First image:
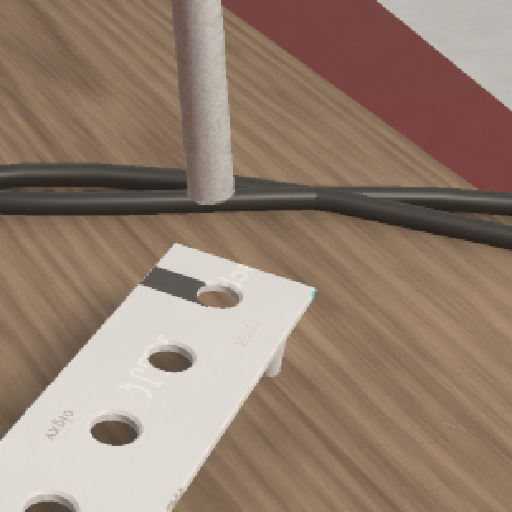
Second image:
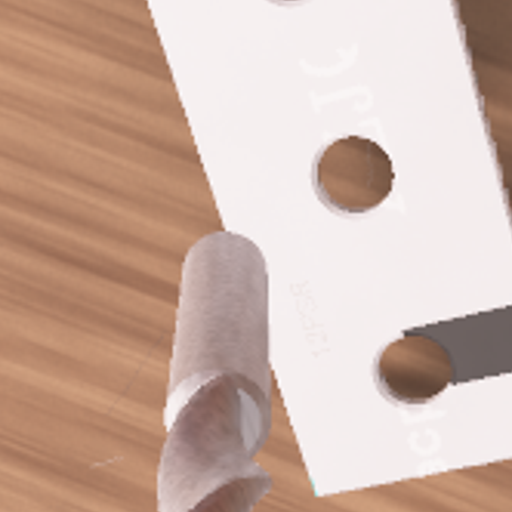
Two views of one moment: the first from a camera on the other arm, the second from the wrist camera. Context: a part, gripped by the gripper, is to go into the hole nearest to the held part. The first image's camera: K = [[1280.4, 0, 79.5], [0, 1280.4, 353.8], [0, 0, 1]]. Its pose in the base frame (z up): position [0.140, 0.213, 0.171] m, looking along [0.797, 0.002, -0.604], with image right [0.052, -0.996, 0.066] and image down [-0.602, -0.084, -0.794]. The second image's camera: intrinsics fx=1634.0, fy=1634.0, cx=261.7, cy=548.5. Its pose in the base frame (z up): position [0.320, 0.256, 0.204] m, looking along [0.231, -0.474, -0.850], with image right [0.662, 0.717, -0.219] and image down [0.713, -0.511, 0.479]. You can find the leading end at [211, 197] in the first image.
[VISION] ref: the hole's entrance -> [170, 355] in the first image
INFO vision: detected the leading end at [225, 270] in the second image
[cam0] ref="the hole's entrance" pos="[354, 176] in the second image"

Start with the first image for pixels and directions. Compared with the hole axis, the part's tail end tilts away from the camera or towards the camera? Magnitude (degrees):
away, 6°
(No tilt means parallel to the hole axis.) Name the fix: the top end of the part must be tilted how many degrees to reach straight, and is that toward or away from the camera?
6 degrees toward the camera
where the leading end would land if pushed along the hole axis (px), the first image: [185, 373]
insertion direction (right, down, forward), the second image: [0.22, -0.48, 0.85]
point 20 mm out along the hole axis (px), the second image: [321, 231]
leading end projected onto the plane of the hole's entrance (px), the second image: [306, 157]
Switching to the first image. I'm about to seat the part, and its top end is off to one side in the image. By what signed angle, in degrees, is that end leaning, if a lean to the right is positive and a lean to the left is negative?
-12°
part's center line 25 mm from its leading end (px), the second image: [221, 364]
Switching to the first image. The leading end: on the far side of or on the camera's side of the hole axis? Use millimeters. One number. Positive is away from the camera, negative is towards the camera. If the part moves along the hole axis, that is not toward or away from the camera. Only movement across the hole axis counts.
-5.0
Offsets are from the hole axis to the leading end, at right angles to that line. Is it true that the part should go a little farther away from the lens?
Yes
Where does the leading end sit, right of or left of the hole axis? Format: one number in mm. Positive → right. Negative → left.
3.4
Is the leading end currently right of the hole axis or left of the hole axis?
right
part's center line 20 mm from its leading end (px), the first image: [202, 86]
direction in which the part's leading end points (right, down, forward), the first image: [0.12, 0.86, 0.49]
